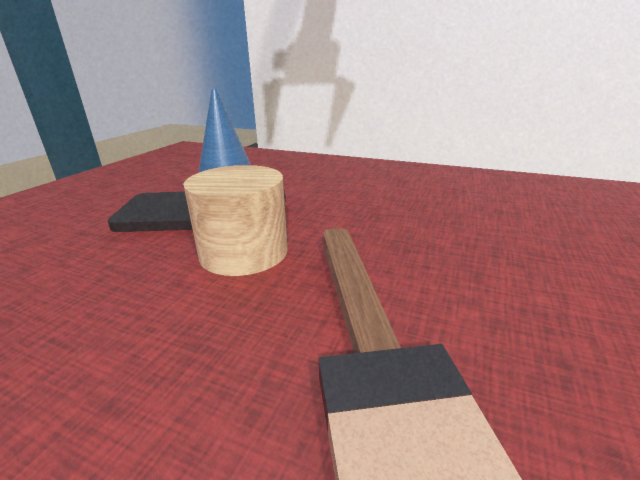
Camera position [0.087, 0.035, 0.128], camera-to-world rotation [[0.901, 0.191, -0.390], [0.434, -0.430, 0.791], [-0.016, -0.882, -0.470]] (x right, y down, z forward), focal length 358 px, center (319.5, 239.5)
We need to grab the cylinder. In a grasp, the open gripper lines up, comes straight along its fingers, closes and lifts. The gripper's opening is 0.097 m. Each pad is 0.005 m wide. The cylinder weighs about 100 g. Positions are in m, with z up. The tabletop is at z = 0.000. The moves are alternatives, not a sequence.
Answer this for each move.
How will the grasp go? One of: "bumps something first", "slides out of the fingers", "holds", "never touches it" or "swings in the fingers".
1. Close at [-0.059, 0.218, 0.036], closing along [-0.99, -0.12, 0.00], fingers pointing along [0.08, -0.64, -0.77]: holds
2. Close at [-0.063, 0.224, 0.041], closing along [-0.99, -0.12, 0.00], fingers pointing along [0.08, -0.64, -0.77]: holds
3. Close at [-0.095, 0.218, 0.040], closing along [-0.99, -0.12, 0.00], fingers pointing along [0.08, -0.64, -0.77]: bumps something first
